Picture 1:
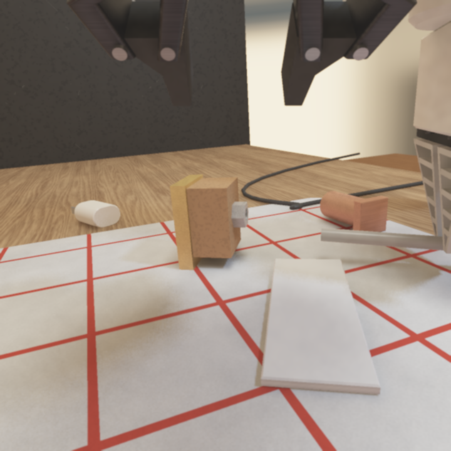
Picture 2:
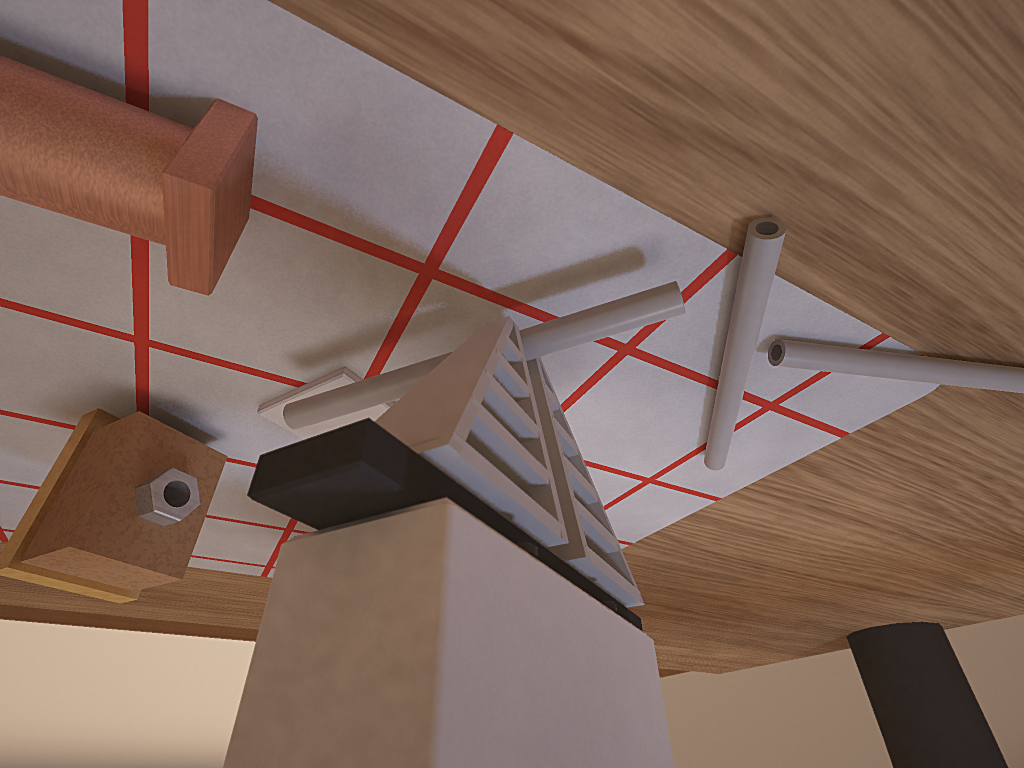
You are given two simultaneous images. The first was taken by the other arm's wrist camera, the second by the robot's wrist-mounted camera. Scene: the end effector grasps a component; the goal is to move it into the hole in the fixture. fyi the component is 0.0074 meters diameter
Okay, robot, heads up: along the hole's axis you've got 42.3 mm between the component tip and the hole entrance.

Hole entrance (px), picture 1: (246, 214)
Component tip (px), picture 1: (321, 234)
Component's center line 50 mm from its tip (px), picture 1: (419, 241)
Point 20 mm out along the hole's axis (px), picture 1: (281, 214)
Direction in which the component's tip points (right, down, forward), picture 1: [-0.95, -0.07, 0.31]
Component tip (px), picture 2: (293, 416)
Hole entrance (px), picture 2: (177, 493)
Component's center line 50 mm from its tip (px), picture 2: (459, 365)
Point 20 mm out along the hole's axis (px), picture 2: (225, 477)
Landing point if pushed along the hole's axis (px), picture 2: (189, 454)
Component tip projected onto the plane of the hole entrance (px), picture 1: (247, 233)
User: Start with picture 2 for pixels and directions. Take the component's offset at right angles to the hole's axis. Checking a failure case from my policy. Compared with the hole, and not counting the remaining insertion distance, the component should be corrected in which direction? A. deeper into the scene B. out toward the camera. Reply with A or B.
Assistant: B
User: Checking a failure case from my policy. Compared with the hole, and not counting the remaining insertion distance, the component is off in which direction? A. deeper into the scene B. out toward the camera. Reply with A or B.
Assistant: A
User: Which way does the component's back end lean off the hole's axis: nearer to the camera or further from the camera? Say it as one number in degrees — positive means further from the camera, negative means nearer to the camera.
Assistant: 5
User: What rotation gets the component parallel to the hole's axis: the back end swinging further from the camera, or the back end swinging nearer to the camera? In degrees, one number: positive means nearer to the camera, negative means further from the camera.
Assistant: 5
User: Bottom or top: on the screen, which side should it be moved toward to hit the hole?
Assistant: bottom
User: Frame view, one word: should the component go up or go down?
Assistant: down
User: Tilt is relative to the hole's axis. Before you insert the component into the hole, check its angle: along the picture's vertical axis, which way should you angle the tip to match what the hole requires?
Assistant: Down
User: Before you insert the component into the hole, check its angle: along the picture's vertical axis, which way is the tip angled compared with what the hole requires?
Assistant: Up
